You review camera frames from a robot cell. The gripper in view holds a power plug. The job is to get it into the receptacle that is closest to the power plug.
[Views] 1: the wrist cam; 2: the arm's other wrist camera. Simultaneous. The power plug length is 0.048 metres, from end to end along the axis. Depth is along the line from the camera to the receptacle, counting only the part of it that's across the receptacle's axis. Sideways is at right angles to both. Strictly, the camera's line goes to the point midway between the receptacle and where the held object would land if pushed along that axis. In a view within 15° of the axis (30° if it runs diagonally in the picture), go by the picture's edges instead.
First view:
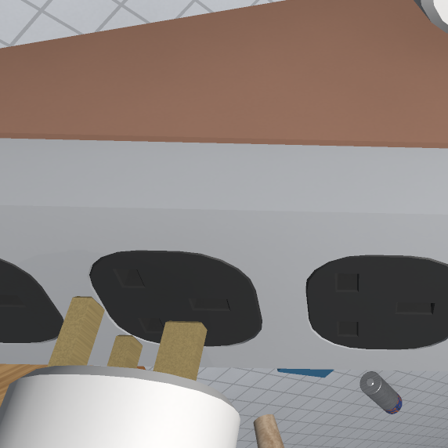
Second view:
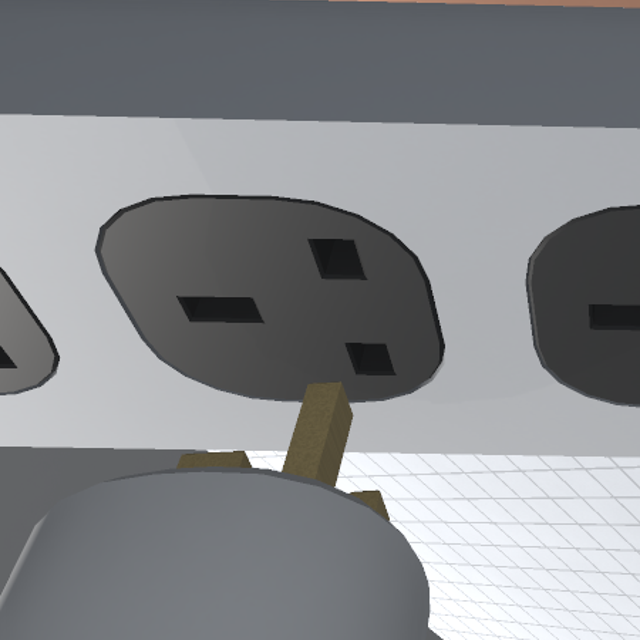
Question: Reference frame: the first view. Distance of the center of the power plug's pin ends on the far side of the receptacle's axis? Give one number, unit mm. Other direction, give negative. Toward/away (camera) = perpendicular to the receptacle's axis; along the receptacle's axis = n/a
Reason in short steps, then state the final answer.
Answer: The first view: tip at (153, 322), receptacle at (179, 304)
The second view: tip at (277, 456), receptacle at (280, 311)
Let g be the gap along the axis, d the offset away from the first view's camera, and s the offset to the right in the first view
s ≈ -4.5 mm
In the first view it looks 4.9 mm out along the axis: 0.87 g + 0.49 d + 0.01 s = 4.9
In the second view it looks 17.6 mm out along the axis: 0.85 g - 0.53 d + 0.02 s = 17.6
Solving: g = 12.9 mm, d = -12.7 mm
Final answer: -12.7
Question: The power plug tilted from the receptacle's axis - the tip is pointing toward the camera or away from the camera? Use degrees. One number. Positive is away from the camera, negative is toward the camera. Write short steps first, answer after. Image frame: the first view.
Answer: Tip at (153, 322)
20 mm back along its center line: (127, 419)
If it were straight, that would be at (126, 415)
The difference has a component of 5.9 px away from the camera
At about 1.9 px/mm, that's 5.9 / 1.9 = 3.1 mm
Its back end leans asin(3.1 / 20) = 9° that way, so its tip points toward the camera
Final answer: -9
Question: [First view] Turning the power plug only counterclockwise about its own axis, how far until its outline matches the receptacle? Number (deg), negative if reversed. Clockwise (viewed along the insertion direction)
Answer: -4
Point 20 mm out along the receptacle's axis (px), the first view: (158, 381)
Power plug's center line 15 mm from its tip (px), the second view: (244, 564)
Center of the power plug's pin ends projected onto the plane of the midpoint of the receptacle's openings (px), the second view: (303, 368)
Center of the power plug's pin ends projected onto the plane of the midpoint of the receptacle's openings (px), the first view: (168, 273)
